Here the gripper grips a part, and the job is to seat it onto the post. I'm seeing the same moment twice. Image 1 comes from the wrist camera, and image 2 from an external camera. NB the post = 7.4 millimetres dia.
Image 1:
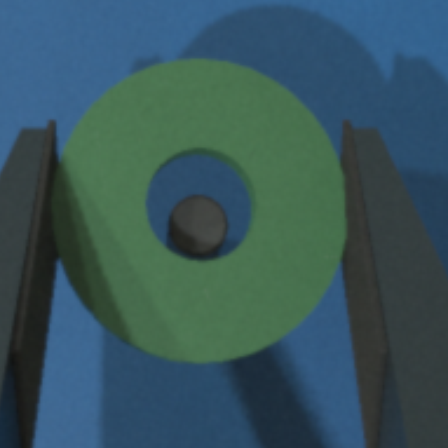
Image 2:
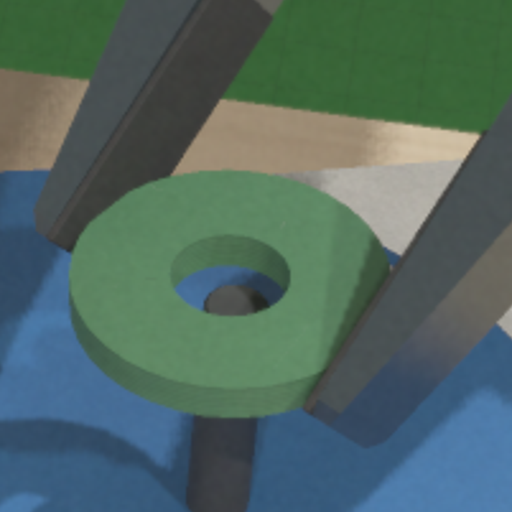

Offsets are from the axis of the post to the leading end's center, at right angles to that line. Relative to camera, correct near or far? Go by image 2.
Far
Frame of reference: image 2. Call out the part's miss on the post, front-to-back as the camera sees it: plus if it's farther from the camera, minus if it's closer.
-1.4 mm
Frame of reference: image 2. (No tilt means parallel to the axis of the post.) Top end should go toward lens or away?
toward
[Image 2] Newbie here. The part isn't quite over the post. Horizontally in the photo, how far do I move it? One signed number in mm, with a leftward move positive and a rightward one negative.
-0.8 mm
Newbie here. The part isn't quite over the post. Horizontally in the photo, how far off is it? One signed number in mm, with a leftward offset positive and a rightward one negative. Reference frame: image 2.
+0.8 mm
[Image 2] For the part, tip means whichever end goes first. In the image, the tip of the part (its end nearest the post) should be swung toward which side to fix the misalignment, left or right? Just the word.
left
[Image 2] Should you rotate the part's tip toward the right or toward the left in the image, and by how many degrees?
Toward the left, 3°
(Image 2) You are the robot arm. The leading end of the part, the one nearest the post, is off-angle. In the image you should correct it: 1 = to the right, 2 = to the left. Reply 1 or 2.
2
